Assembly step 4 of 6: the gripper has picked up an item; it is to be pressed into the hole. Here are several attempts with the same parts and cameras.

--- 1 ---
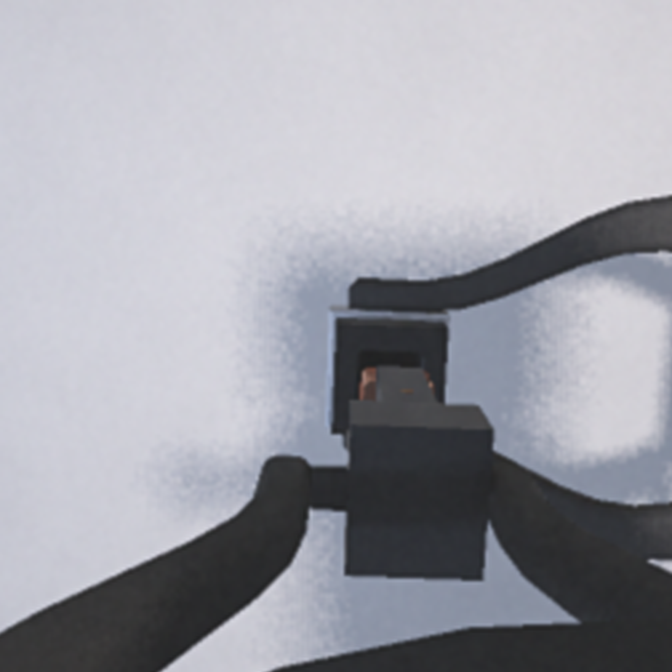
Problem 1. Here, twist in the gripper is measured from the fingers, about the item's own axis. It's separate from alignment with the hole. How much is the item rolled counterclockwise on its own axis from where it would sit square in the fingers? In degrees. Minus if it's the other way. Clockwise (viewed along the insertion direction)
0.0
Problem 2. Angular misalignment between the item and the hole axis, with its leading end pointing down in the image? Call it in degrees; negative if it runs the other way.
0.0
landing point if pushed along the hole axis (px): [389, 382]
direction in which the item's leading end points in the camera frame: [0.00, -0.20, 0.98]

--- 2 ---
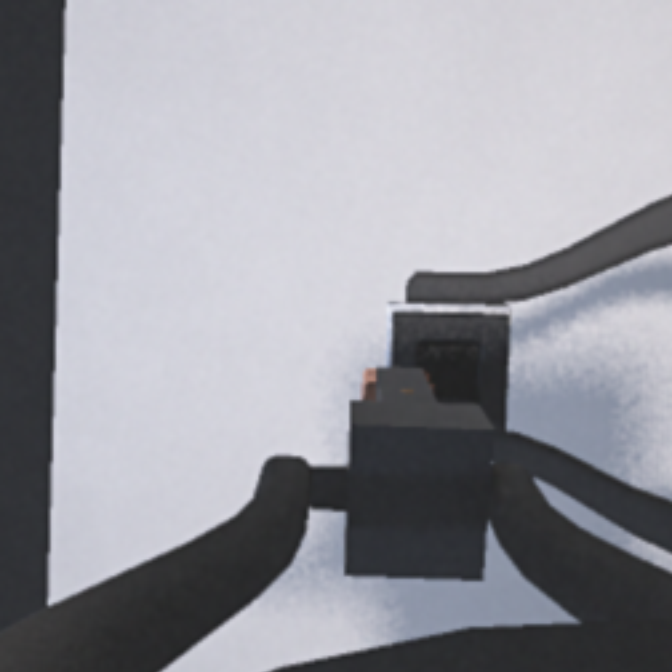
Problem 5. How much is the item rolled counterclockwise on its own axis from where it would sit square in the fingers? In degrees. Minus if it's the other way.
0.0
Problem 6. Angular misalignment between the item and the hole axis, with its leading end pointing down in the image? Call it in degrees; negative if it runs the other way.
-4.0
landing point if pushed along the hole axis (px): [395, 391]
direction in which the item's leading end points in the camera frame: [0.00, -0.20, 0.98]
